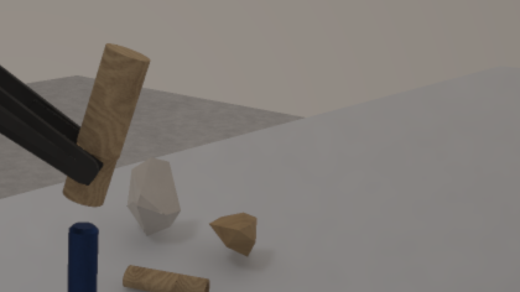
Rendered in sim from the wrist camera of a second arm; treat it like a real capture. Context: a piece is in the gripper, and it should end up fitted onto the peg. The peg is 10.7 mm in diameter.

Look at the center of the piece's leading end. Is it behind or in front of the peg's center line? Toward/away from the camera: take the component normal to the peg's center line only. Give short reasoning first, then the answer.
Lower end at (82, 198), peg at (83, 225)
Gap along the axis ≈ 10.9 mm
Pushed straight on, it lands at (81, 227)
Its miss has a component of 2.5 px toward the viewer
Scale that way ≈ 0.97 px/mm
Offset = 2.5 / 0.97 = 2.6 mm
Final answer: In front

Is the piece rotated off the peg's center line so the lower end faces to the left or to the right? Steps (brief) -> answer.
Lower end at (82, 198)
50 mm back along its center line: (125, 59)
If it were straight, that would be at (86, 53)
The difference has a component of 39.5 px to the right
At about 3.07 px/mm, that's 39.5 / 3.07 = 12.9 mm
Its top leans asin(12.9 / 50) = 15° that way, so its lower end points to the left
Final answer: Left

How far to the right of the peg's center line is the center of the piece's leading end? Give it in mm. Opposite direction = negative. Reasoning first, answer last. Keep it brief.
Lower end at (82, 198), peg at (83, 225)
Gap along the axis ≈ 10.9 mm
Pushed straight on, it lands at (81, 227)
Its miss has a component of 1.8 px to the left
Scale that way ≈ 2.85 px/mm
Offset = 1.8 / 2.85 = 0.6 mm
Final answer: -0.6

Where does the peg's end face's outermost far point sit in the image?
(83, 221)

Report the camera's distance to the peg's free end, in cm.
29.9 cm

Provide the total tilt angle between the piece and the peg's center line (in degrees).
15°
